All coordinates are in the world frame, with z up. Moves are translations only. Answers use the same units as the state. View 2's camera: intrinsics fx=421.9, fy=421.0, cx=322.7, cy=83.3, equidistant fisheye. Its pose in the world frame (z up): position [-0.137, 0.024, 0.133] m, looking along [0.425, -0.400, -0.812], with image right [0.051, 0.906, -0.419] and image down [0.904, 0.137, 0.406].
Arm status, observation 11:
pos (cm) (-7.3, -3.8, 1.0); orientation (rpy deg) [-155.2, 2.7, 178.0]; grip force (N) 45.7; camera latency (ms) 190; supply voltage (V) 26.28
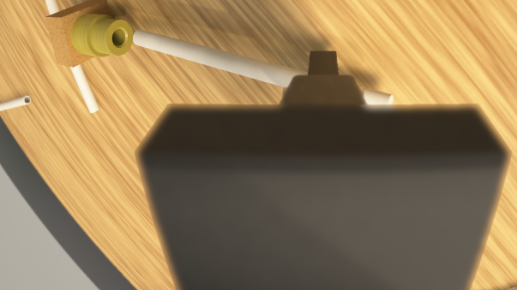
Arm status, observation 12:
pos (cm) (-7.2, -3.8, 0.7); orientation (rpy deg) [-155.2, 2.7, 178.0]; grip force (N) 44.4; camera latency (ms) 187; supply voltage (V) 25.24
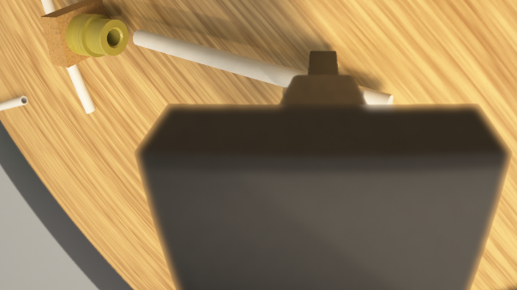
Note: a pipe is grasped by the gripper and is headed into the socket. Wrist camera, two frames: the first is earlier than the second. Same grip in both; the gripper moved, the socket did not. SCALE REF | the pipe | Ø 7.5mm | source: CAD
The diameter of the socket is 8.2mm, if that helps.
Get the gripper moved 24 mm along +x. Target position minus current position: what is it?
(2.4, 0.0, 0.0)
